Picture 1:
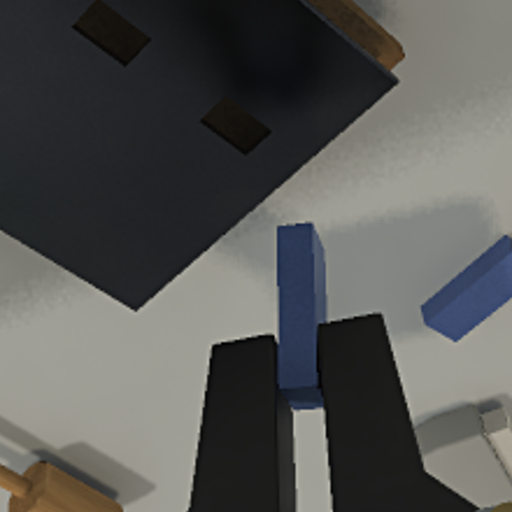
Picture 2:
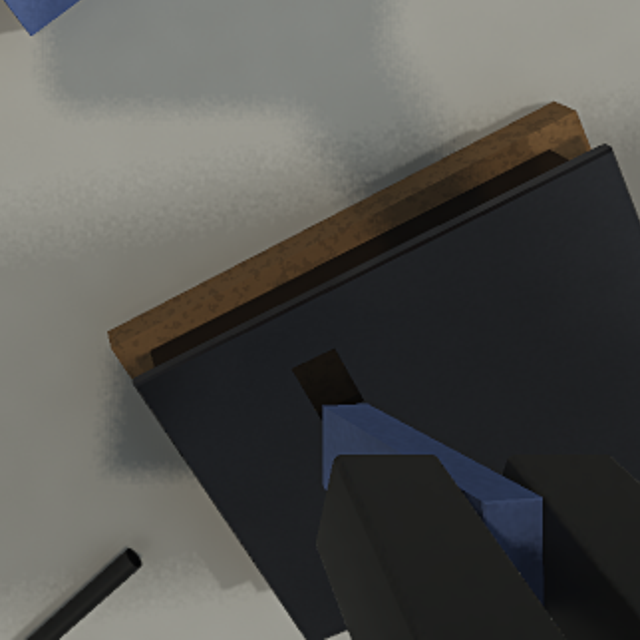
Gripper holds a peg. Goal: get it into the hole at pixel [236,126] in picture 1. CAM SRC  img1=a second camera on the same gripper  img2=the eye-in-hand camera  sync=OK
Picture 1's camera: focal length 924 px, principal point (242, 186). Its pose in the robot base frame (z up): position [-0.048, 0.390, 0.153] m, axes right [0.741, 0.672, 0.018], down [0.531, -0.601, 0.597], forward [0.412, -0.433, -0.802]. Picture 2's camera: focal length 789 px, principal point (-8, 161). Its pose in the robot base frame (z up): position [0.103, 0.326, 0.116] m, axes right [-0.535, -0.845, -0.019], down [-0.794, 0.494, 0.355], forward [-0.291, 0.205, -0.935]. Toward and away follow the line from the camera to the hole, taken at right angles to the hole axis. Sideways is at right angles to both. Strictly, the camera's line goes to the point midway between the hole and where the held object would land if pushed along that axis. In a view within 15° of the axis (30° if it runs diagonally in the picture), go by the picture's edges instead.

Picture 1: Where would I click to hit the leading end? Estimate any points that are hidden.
(301, 238)

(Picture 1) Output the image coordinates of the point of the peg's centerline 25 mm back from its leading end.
(304, 387)

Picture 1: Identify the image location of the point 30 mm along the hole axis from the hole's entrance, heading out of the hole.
(238, 234)

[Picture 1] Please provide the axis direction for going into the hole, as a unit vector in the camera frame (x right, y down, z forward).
[-0.02, -0.60, 0.80]

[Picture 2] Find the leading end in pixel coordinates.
(344, 445)

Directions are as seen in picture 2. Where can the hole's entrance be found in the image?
(328, 385)

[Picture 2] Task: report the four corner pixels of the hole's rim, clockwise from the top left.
(291, 368), (334, 347), (364, 401), (321, 420)

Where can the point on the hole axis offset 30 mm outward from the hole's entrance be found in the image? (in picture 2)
(424, 543)

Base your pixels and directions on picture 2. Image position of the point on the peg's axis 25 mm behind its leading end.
(499, 546)

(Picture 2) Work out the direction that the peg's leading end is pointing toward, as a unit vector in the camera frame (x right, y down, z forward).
[-0.11, -0.01, 0.99]

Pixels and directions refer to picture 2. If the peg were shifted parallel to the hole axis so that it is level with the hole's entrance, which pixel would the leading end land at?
(281, 335)

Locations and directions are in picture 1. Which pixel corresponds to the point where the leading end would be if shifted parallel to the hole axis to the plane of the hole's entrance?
(292, 154)

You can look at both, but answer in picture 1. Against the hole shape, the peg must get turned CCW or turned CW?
CCW

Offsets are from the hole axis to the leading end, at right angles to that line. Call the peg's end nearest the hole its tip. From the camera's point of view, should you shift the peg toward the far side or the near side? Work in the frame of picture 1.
The near side

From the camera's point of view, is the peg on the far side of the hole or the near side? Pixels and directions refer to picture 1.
The far side

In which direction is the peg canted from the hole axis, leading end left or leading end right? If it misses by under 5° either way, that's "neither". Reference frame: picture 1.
neither

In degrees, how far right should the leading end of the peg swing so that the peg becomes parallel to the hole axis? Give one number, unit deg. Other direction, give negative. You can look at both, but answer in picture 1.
-3

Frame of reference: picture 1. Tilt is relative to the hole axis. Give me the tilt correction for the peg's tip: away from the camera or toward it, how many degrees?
Away from the camera, 21°

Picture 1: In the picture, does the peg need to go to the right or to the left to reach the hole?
It needs to go to the left.

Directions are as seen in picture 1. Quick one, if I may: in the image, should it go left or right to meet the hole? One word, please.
left

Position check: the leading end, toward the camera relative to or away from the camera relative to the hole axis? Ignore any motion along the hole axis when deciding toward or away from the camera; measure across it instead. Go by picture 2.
Toward

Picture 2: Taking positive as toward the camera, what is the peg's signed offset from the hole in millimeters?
+11.8 mm

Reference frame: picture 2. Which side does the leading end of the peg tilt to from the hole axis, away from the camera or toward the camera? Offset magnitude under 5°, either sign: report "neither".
Away

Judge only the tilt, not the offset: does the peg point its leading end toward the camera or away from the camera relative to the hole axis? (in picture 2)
Away
